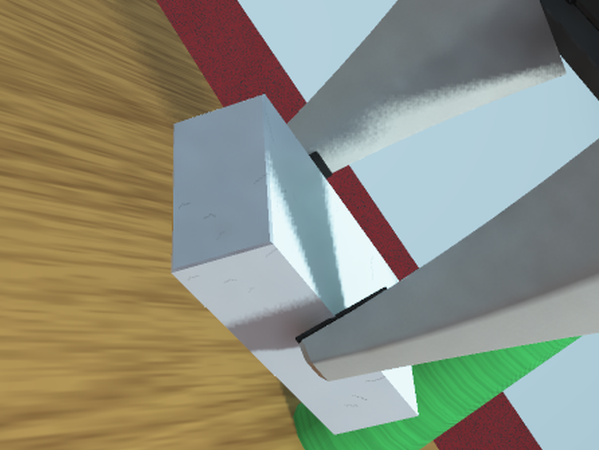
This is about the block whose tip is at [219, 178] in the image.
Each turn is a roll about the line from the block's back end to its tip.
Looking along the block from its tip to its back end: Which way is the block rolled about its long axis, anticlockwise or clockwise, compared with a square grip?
Clockwise
